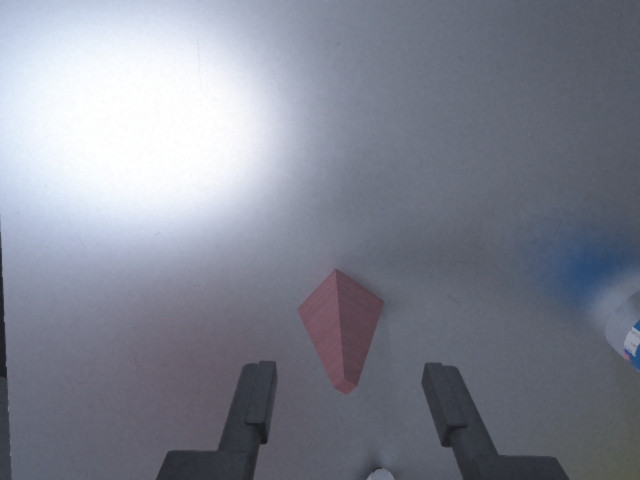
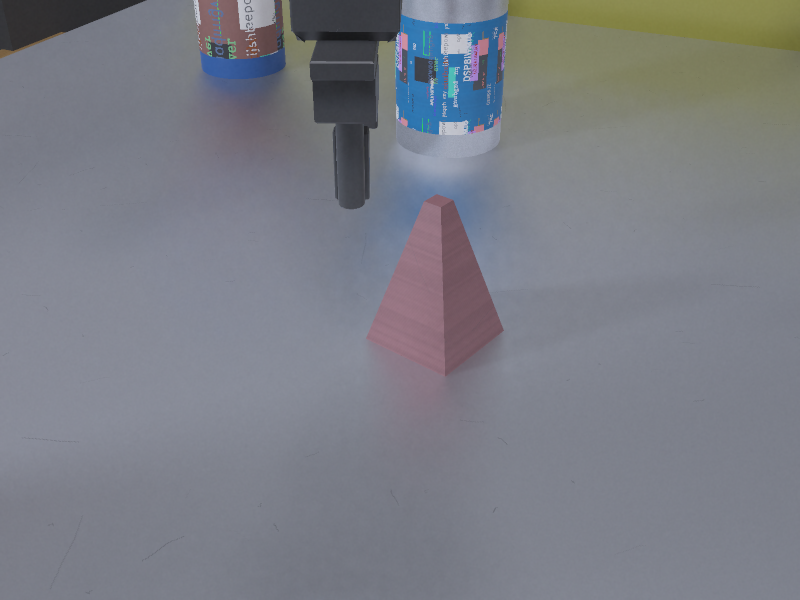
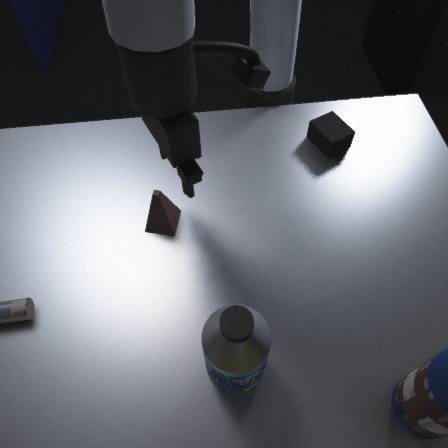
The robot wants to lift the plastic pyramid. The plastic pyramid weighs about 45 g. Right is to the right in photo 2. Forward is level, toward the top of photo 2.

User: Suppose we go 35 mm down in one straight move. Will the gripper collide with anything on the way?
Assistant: No
